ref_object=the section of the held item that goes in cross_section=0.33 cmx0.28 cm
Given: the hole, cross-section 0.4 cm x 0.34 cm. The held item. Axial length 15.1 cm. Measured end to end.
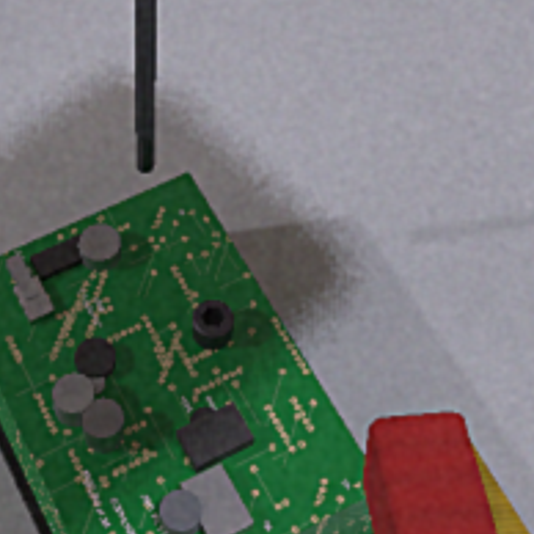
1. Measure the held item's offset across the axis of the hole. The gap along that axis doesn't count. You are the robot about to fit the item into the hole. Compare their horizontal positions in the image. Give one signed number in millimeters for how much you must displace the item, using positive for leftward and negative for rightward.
-10.9 mm
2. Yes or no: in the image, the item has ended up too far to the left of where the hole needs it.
Yes
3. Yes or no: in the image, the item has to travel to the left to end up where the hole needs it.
No
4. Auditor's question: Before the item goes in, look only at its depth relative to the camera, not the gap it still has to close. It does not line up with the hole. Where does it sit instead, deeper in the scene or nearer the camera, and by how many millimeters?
Deeper in the scene, 23.6 mm
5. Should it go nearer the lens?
Yes
